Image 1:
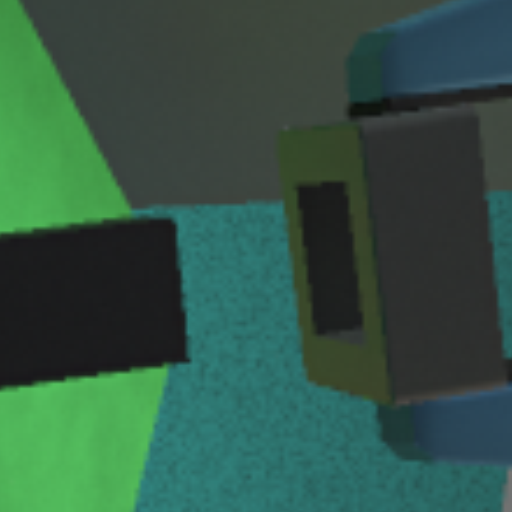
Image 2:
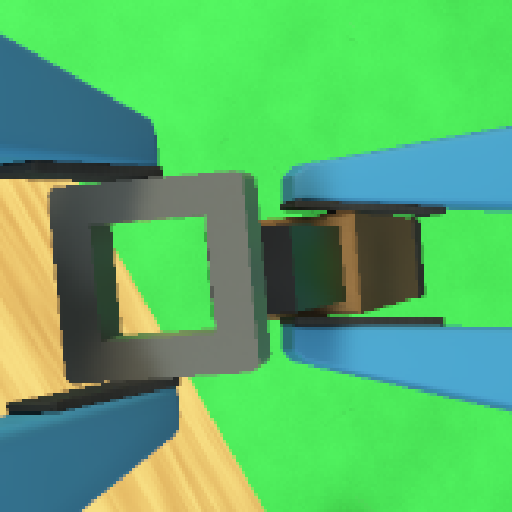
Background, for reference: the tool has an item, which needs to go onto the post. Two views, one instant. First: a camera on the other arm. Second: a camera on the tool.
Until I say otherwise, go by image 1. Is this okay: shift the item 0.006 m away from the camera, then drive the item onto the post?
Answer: No. That move goes the wrong way. Tilt the item's tail end 4° away from the camera, pivoting on its leading end. Shift the item 0.006 m toward the camera. Then guide it straight on.

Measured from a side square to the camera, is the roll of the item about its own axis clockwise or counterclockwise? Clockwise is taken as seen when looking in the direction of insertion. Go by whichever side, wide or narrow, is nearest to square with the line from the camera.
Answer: counterclockwise
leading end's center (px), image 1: (329, 262)
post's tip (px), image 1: (159, 287)
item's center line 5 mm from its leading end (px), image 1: (386, 253)
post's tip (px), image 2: (251, 271)
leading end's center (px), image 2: (170, 275)
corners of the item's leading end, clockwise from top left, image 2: (70, 189), (255, 171), (272, 362), (88, 375)
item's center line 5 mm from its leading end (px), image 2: (161, 277)
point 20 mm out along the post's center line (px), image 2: (210, 275)
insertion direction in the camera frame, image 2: [0.25, -0.06, 0.97]
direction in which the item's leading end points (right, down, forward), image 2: [0.18, -0.08, 0.98]
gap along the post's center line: 0.017 m
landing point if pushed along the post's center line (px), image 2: (208, 272)
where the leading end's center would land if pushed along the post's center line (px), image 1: (138, 289)

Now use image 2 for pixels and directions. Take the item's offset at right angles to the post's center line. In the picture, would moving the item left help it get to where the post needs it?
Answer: No

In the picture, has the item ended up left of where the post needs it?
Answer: Yes
